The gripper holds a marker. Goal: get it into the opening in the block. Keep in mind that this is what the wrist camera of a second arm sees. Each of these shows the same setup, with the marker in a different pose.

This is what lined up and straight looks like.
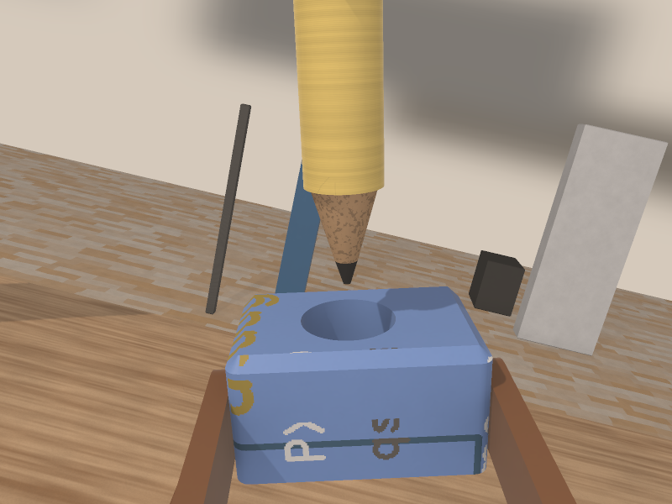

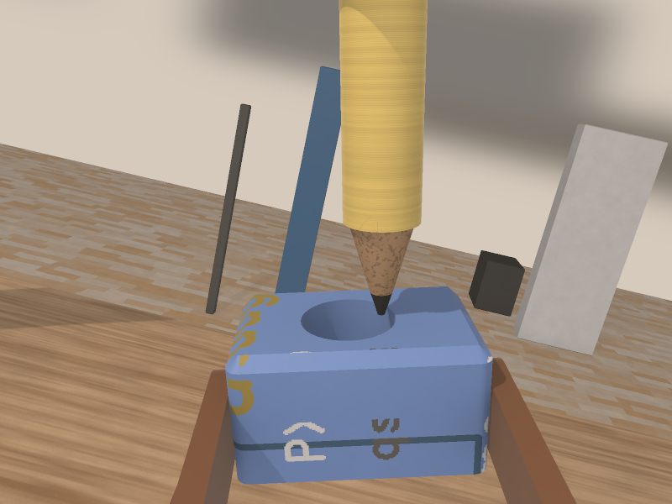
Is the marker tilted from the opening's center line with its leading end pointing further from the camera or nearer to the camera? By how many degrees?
0.3 degrees nearer
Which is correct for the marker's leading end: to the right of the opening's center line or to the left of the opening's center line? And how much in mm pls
6.4 mm right
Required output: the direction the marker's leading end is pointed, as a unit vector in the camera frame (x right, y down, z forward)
[0.02, 0.95, 0.32]

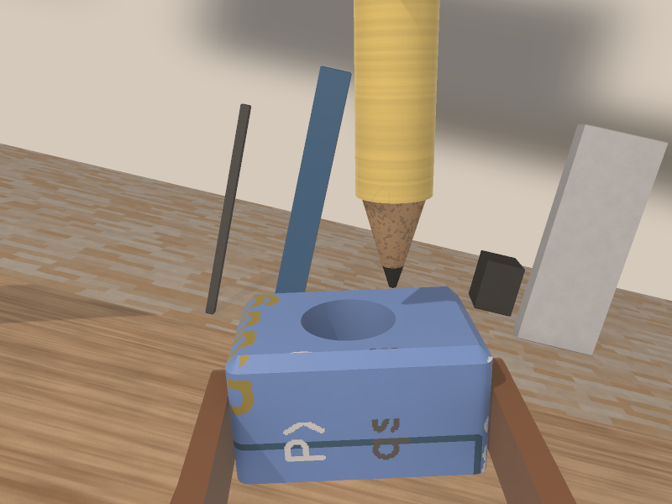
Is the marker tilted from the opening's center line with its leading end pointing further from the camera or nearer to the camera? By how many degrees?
0.2 degrees nearer
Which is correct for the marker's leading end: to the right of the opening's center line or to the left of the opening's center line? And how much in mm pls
8.7 mm right
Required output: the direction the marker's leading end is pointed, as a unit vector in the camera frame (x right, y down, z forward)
[0.02, 0.95, 0.32]

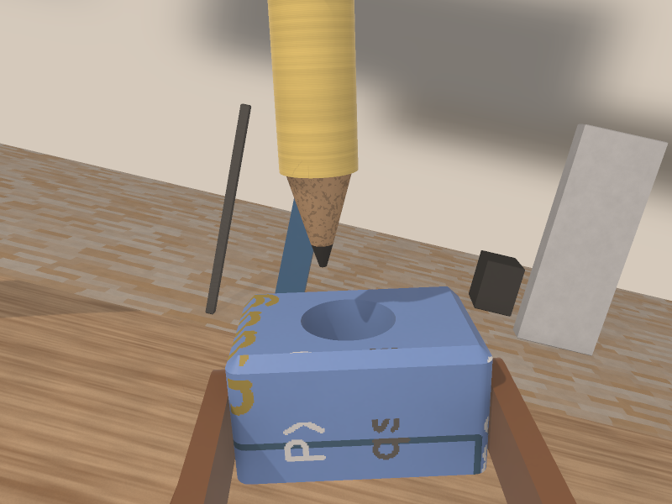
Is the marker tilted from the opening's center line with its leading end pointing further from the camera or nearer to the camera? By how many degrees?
0.0 degrees
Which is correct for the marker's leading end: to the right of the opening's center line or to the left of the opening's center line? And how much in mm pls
4.4 mm left
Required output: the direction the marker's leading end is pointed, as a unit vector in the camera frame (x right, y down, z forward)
[0.04, 0.95, 0.32]
